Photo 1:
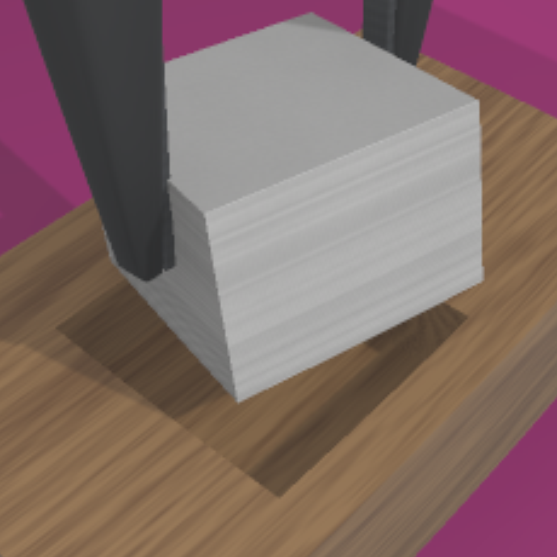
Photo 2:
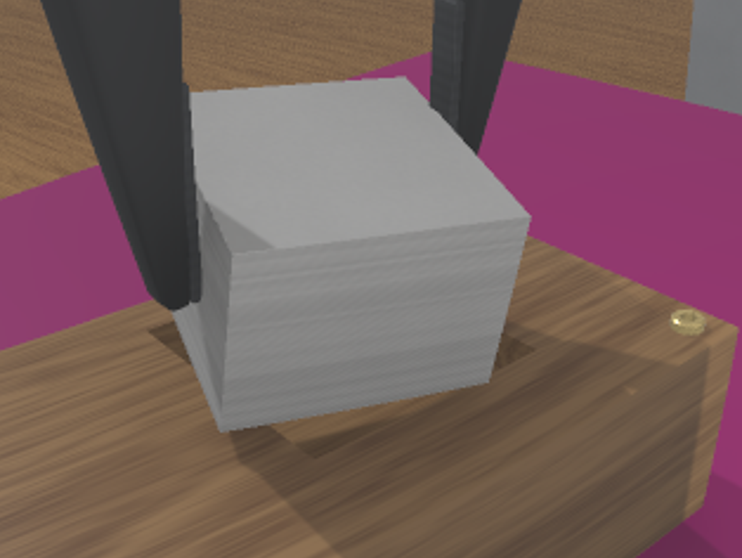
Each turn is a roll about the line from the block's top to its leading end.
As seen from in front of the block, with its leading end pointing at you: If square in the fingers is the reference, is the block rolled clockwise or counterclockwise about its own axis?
counterclockwise
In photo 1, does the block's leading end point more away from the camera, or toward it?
away
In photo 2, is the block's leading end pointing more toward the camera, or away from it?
away
